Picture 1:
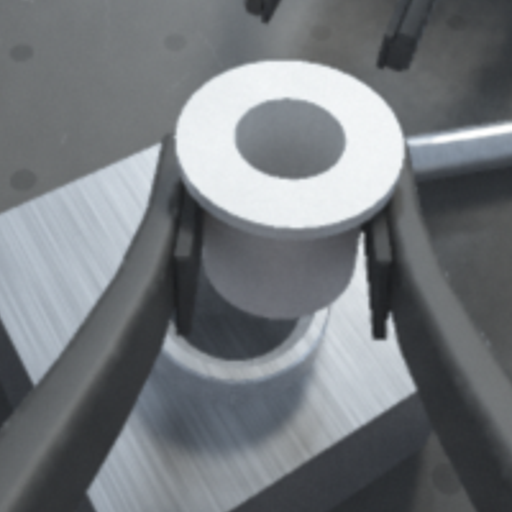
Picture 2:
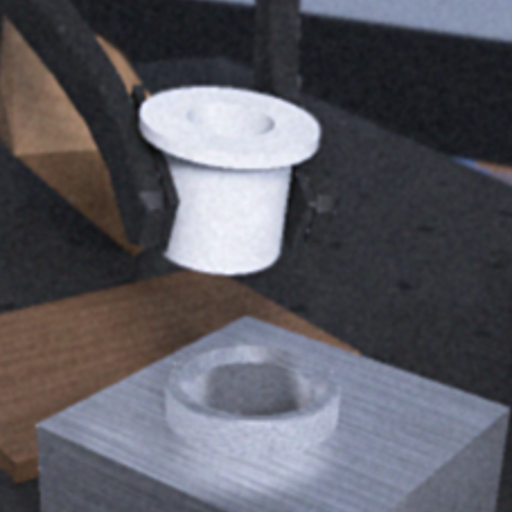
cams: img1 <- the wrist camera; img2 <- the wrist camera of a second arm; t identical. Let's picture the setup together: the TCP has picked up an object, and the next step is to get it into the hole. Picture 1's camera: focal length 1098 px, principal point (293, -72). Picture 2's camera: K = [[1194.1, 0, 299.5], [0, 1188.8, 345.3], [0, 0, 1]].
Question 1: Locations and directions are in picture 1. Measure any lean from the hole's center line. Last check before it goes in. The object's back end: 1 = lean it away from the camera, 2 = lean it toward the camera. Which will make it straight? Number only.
2

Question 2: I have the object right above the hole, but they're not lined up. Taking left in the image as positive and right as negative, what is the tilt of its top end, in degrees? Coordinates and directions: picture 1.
3.1°

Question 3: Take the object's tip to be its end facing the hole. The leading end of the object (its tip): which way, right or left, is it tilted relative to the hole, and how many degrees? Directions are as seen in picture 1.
Right, 3.1°

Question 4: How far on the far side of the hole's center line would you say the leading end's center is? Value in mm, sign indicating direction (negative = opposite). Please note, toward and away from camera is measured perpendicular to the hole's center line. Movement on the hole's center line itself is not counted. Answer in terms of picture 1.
-6.5

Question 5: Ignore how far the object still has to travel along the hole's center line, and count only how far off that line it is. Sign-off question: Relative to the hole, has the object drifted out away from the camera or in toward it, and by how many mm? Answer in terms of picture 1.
In toward the camera, 6.5 mm
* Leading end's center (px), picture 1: (279, 252)
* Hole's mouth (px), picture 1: (235, 288)
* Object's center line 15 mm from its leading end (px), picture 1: (287, 169)
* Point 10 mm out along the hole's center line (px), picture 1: (241, 249)
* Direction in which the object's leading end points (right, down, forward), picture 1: [-0.07, 0.82, 0.57]
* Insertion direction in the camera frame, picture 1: [-0.11, 0.75, 0.65]
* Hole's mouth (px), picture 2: (253, 378)
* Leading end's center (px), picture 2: (217, 243)
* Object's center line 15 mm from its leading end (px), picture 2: (227, 153)
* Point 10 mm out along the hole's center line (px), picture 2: (255, 322)
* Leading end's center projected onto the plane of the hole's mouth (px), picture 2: (214, 362)
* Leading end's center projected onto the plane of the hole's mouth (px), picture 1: (264, 336)
